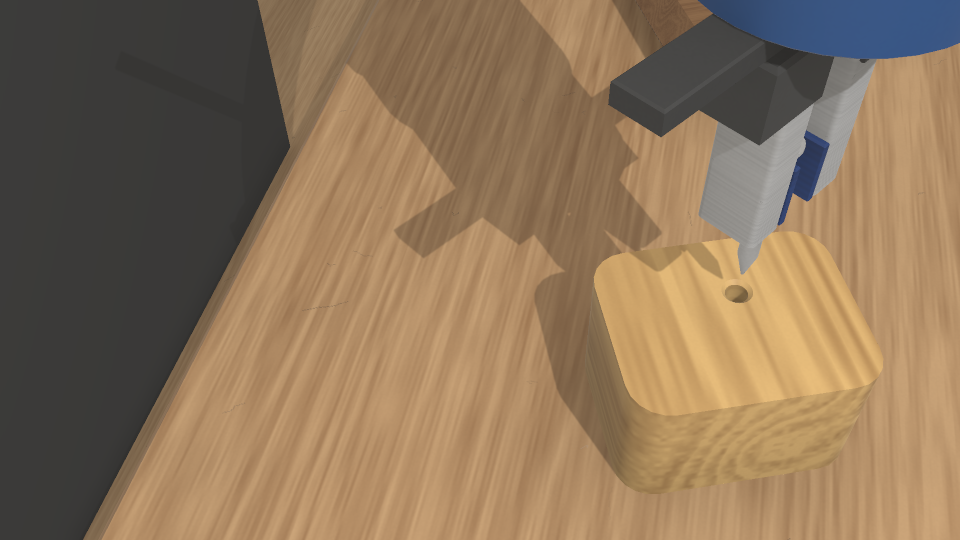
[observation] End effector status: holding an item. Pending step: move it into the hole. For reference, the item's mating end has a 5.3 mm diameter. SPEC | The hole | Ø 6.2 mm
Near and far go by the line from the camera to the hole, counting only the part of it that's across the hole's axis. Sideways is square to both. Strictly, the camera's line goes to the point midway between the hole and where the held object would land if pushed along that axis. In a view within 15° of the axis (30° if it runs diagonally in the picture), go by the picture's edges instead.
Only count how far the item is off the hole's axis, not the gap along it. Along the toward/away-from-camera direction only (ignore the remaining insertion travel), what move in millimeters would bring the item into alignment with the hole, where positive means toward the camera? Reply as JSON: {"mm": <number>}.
{"mm": -1.3}
